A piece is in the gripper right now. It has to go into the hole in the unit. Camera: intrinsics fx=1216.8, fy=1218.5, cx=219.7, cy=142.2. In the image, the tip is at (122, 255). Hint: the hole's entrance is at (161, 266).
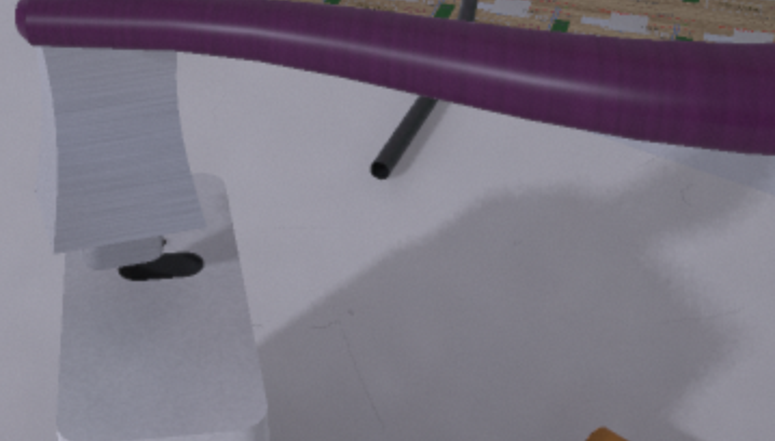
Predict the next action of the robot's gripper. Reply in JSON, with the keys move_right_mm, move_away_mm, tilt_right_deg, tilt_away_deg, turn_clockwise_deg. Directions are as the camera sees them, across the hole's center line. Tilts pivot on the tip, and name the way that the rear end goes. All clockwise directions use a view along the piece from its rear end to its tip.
{"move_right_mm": 5.2, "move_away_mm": 7.6, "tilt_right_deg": 0, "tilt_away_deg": 0, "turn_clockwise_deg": 10}
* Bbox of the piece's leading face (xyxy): [83, 241, 161, 270]
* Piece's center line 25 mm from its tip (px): (106, 87)
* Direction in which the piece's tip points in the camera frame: [0.05, 0.90, 0.44]
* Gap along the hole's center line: 7 mm
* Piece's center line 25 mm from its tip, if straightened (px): (106, 87)
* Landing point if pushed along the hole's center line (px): (126, 298)
